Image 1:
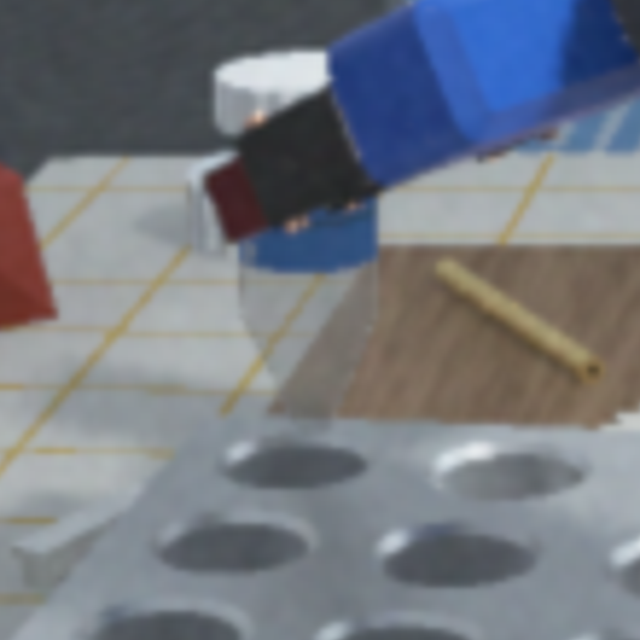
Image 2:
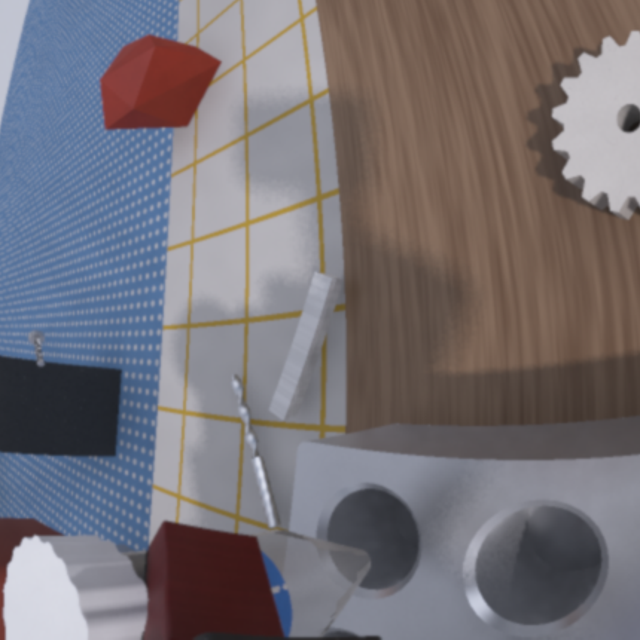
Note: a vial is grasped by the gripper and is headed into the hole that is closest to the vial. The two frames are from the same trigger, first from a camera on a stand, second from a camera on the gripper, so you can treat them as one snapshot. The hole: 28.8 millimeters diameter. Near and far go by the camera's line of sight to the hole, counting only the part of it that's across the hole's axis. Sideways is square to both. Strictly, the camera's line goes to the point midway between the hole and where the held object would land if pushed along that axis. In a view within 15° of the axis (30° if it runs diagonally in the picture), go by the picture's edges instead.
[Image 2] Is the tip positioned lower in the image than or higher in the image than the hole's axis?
lower
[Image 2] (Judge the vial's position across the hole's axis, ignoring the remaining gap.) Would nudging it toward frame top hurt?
No
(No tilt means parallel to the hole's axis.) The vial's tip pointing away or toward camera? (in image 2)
away
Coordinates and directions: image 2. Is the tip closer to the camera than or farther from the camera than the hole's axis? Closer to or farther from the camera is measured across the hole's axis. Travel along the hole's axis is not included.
closer
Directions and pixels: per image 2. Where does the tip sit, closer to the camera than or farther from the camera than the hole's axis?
closer
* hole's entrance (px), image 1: (296, 460)
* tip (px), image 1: (312, 428)
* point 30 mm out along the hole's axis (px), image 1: (286, 322)
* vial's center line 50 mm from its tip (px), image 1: (306, 190)
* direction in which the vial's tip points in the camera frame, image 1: [0.06, 0.96, 0.27]
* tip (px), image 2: (358, 562)
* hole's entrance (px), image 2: (365, 542)
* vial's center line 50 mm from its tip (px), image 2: (176, 617)
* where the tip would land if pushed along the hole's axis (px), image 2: (379, 552)
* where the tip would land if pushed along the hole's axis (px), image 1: (315, 464)
